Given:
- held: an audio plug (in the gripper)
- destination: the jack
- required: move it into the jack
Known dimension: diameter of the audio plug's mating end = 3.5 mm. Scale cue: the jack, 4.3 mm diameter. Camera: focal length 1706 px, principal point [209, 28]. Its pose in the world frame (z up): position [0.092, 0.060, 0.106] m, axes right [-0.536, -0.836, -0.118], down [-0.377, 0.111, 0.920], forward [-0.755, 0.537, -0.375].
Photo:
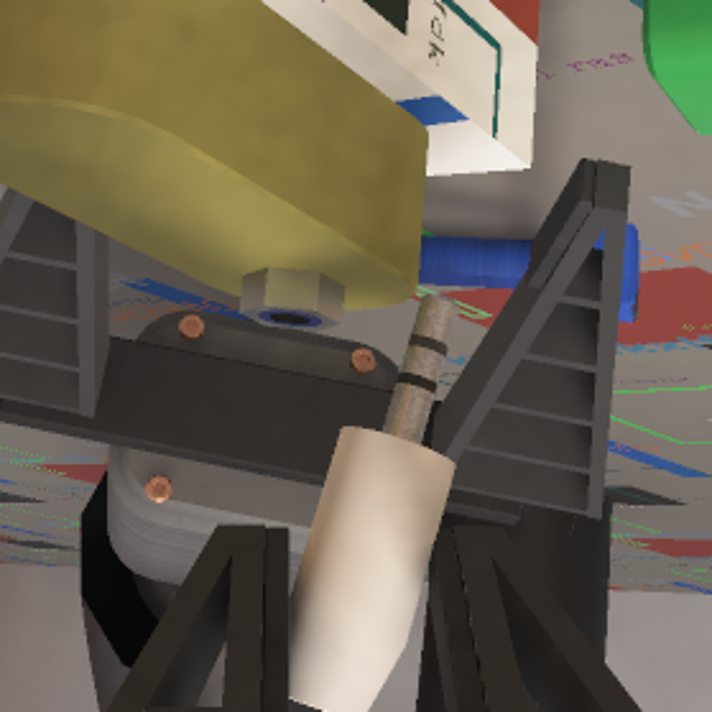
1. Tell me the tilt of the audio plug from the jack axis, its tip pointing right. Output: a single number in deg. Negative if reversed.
12
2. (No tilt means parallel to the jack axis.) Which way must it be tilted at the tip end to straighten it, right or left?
left
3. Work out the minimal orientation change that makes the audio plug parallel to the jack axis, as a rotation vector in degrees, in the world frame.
[11, -6, 0]
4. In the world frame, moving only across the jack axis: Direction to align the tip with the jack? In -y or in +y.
+y
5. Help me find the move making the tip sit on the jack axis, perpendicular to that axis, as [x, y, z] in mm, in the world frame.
[-7.4, 20.3, 0.0]
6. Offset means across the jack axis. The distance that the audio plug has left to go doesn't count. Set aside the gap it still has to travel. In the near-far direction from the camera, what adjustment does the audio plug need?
Move it farther from the camera.
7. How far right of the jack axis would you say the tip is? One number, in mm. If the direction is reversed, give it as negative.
14
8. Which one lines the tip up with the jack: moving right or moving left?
Left
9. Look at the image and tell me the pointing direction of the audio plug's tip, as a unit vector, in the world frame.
[-0.10, -0.18, -0.98]
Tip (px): [442, 298]
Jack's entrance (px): [290, 318]
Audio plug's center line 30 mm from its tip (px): [344, 630]
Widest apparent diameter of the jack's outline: 42 px
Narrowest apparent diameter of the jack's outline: 9 px
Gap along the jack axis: 0 mm
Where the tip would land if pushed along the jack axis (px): [442, 293]
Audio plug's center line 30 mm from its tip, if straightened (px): [418, 647]
